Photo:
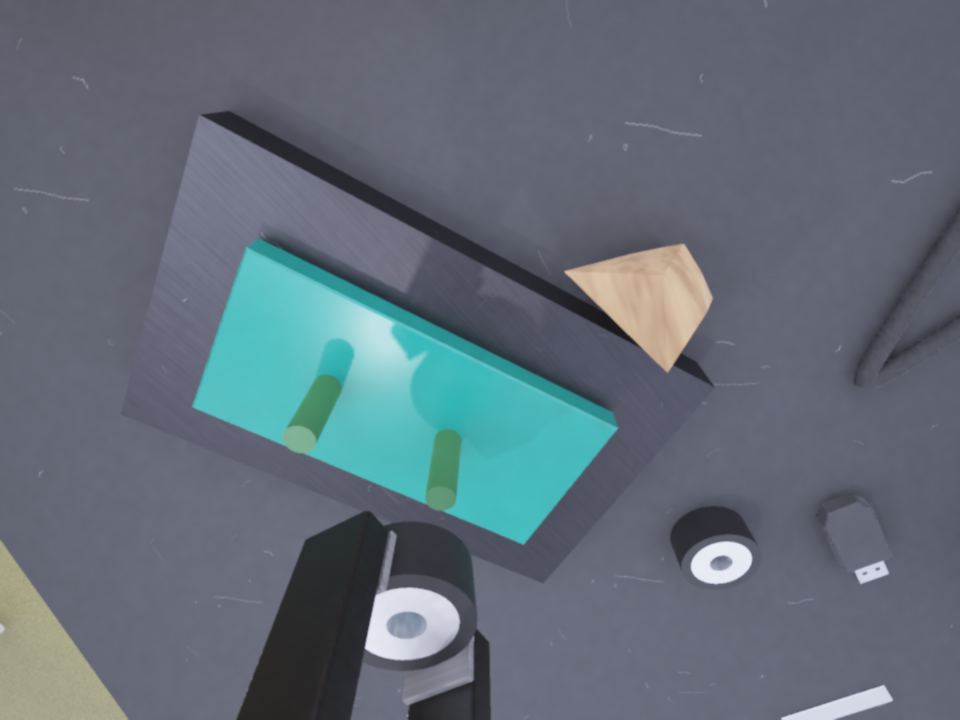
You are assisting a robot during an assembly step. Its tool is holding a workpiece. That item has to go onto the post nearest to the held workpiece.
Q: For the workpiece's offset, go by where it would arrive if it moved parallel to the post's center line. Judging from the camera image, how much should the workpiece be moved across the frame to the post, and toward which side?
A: 5.6 mm toward the right

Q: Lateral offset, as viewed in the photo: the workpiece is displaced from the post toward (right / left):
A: Left

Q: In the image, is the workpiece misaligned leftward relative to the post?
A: Yes

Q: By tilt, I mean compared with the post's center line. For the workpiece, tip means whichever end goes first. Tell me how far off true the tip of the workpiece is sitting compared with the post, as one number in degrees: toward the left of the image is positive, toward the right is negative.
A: 6°

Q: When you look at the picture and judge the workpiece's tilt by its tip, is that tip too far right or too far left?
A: The tip is too far left.

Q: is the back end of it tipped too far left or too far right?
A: right

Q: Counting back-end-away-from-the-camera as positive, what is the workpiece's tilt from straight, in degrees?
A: -2 degrees

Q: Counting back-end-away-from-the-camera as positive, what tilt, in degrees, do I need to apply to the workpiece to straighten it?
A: 2 degrees

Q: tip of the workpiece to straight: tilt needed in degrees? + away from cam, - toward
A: -2°

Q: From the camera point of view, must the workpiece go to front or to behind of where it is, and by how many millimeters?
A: To front, 4.3 mm

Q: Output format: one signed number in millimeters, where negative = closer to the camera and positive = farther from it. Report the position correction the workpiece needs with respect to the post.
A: -4.3
